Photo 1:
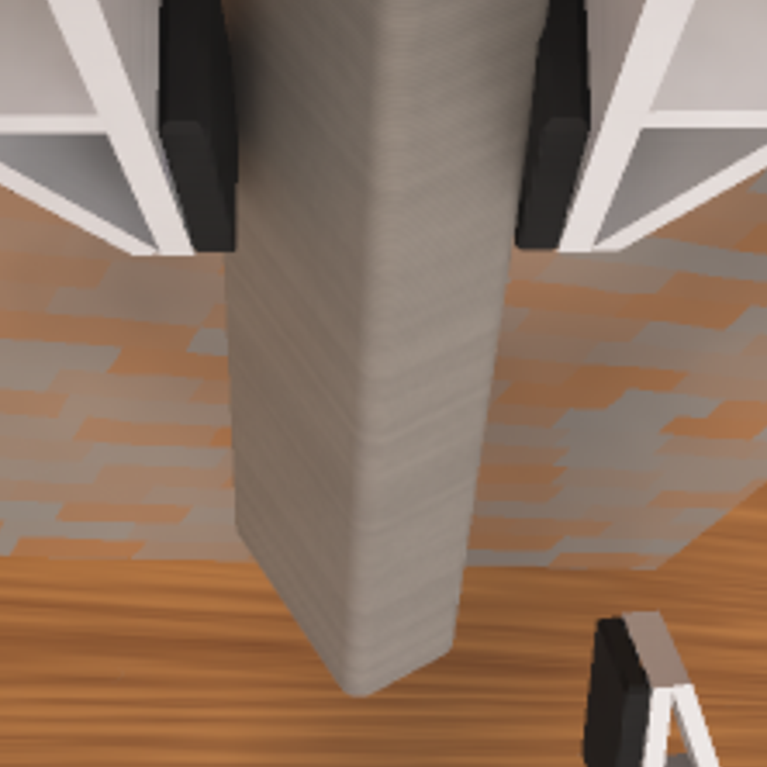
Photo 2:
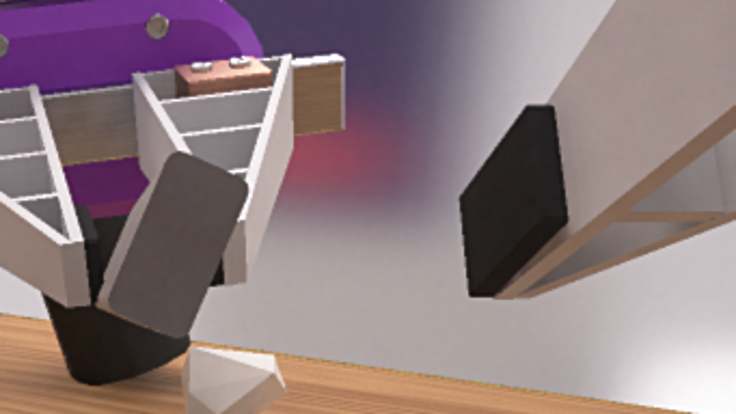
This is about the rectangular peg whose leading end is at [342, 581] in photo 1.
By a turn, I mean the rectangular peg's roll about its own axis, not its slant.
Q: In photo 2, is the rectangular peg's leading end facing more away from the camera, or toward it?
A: Toward
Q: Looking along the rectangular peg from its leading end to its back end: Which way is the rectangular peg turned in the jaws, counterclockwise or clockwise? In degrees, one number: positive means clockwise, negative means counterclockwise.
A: +31
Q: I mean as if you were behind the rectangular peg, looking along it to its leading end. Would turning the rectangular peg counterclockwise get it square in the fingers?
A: No
